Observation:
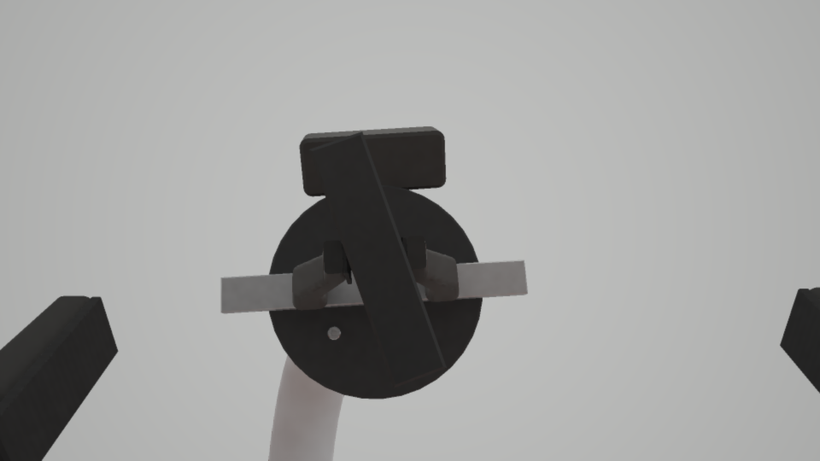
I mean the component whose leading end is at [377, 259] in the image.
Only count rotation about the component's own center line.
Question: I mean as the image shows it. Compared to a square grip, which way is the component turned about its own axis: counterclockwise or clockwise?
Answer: counterclockwise

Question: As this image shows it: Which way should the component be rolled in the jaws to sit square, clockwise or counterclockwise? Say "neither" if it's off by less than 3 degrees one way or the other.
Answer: clockwise
